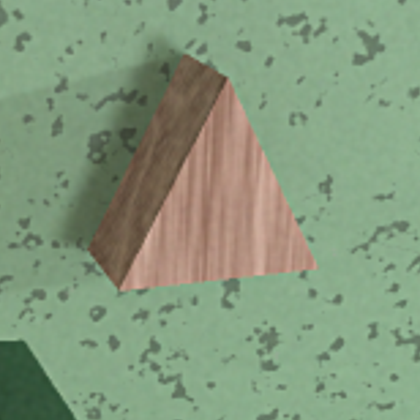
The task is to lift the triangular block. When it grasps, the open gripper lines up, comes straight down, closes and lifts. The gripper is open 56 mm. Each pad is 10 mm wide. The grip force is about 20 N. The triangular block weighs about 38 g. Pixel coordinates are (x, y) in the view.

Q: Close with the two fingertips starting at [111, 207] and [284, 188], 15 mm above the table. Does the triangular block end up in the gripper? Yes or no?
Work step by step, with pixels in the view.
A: Way in: clear.
The fingers overlap it by 16 mm from their tips.
Width at the pads: 46 mm
Once gripped, the pads press on it about 25° from head-on.
Weight: about 38 g
Center of mass: [200, 197], 1 mm horizontally from the middle of where it's gripped
The pads can hold that.
Answer: Yes
